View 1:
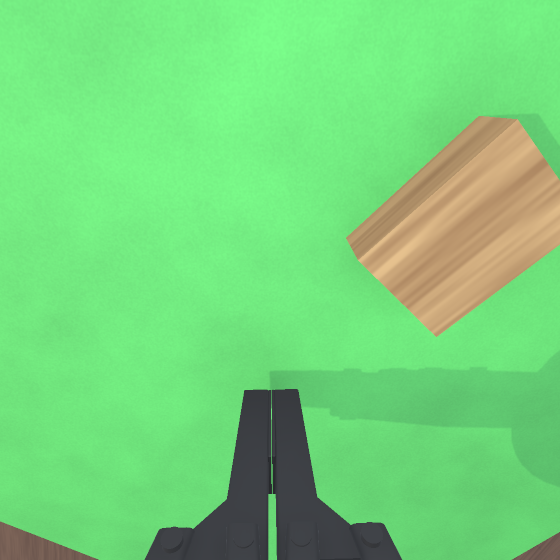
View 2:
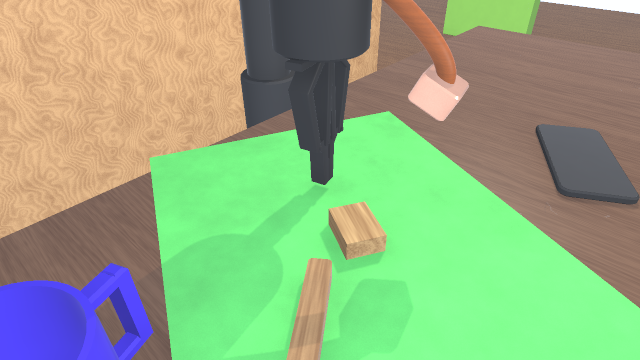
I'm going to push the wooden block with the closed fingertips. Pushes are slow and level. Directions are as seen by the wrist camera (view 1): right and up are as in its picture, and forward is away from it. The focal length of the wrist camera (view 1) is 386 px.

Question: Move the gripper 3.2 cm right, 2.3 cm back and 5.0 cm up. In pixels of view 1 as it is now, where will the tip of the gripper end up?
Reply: (385, 252)

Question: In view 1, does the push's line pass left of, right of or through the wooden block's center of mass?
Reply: Left of it

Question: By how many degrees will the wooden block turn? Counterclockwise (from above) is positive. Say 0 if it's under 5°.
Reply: -18

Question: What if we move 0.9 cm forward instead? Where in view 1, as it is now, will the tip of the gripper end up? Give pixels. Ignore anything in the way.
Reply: (271, 399)

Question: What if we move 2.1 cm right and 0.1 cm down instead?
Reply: (332, 411)

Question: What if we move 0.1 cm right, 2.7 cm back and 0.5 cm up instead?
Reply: (274, 423)
